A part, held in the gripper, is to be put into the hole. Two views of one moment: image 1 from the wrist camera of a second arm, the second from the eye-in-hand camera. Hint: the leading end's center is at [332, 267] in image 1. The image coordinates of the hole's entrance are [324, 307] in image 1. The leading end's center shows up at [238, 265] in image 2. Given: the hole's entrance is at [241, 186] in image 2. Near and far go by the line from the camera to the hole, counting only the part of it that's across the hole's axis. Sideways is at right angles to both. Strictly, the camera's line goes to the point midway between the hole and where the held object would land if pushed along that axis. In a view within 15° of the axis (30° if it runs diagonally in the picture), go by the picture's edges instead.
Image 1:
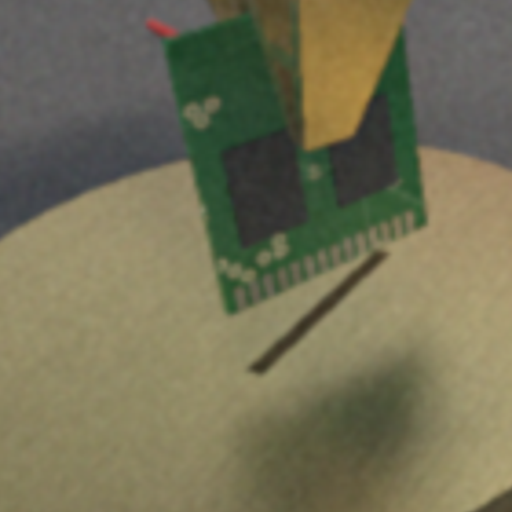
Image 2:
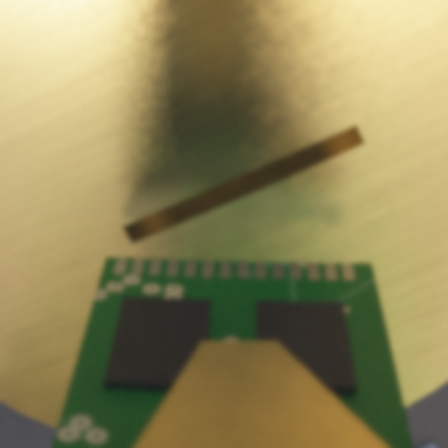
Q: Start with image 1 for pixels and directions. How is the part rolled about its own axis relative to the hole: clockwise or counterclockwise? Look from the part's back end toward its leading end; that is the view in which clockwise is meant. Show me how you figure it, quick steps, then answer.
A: Across its leading end, its midline runs from [226, 315] to [425, 224]
Matched to the hole, that would run from [262, 333] to [391, 210]
So it's rolled about 26° clockwise
=> Clockwise

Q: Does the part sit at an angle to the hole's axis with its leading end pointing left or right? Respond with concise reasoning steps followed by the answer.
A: Leading end at [332, 267]
10 mm back along its center line: [321, 208]
If it were straight, that would be at [327, 208]
The difference has a component of 5.1 px left
At about 7.63 px/mm, that's 5.1 / 7.63 = 0.7 mm
Its back end leans asin(0.7 / 10) = 4° that way, so its leading end points right
=> Right

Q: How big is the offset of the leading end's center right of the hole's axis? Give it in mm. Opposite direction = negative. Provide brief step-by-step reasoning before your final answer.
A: Leading end at [332, 267], hole at [324, 307]
Gap along the axis ≈ 10.4 mm
Pushed straight in, it lands at [337, 324]
Its miss has a component of 11.4 px right
Scale that way ≈ 7.17 px/mm
Offset = 11.4 / 7.17 = 1.6 mm
=> 1.6

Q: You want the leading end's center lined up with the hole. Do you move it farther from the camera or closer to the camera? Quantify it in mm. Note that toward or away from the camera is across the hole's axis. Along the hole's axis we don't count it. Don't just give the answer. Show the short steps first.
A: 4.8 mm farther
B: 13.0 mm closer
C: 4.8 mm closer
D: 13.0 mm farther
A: Image 1: leading end at [332, 267], hole at [324, 307]
Image 2: leading end at [238, 265], hole at [241, 186]
Let g be the gap along the axis, d the offset away from image 1's camera, and s the offset to the right in image 1
s ≈ 1.6 mm
In image 1 it looks 5.5 mm out along the axis: 0.8 g + 0.6 d = 5.5
In image 2 it looks 9.2 mm out along the axis: 0.47 g - 0.74 d + 0.48 s = 9.2
Solving: g = 10.4 mm, d = -4.8 mm
=> A

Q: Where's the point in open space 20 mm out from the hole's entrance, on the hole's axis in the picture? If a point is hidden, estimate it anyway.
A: [313, 194]

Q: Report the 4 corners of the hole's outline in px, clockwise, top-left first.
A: [244, 370], [376, 248], [391, 252], [262, 376]

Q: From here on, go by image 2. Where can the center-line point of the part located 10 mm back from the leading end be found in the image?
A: [237, 313]

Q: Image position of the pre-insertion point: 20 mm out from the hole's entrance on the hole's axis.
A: [250, 276]

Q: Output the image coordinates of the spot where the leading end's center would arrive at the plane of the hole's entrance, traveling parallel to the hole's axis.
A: [235, 220]

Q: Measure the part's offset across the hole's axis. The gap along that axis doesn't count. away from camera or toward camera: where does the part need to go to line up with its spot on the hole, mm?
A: toward camera, 4.8 mm

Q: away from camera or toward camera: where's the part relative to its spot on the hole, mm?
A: away from camera, 4.8 mm
